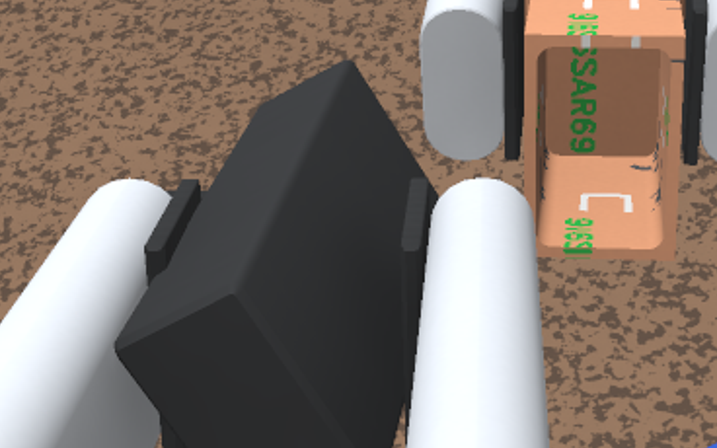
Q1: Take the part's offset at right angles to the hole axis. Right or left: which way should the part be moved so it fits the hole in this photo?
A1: right
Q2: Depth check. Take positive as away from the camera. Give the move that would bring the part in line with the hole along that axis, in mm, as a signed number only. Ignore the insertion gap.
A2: -7
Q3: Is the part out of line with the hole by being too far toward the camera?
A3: No
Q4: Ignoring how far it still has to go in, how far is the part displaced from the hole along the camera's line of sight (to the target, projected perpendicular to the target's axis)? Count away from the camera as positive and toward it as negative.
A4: +7 mm
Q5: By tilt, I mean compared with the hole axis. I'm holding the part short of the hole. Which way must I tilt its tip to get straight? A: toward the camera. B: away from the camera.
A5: B
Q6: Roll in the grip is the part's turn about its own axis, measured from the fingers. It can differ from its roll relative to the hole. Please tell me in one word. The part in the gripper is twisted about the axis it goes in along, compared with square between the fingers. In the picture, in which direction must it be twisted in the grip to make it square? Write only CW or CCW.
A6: CW
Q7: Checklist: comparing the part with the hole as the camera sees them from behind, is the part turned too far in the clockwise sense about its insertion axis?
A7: No
